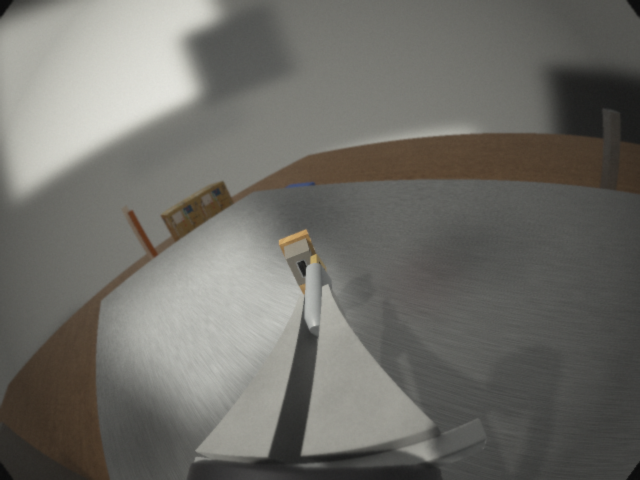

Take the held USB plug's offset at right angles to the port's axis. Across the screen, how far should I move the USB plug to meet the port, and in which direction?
10.2 mm to the left
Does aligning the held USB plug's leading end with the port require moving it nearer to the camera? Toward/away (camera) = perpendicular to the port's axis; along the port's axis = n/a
No
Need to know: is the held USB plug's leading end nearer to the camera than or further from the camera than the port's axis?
Nearer
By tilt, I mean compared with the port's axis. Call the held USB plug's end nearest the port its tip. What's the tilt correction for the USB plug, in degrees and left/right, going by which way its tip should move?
10° left
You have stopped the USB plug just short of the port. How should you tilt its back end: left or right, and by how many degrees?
Right, 10°
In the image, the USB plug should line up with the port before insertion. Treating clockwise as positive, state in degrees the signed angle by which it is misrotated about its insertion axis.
-11°
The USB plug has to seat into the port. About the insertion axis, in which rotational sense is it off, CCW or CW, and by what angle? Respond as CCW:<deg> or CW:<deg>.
CCW:11
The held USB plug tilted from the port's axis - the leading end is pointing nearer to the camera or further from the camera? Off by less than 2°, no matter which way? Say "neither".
Nearer
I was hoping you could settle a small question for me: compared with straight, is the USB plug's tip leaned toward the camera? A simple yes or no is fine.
Yes
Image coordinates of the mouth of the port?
(303, 268)
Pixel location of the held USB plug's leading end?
(318, 262)
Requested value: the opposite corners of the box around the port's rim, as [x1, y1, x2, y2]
[296, 260, 310, 277]
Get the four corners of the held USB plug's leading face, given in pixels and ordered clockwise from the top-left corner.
(310, 256), (316, 253), (326, 267), (320, 270)
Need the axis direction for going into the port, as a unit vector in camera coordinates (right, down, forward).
[-0.18, -0.42, 0.89]
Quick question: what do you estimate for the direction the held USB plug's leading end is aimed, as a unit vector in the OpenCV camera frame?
[-0.02, -0.52, 0.86]
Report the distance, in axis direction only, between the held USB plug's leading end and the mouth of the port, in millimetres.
14.9 mm
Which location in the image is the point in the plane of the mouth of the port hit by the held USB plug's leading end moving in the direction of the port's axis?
(314, 250)
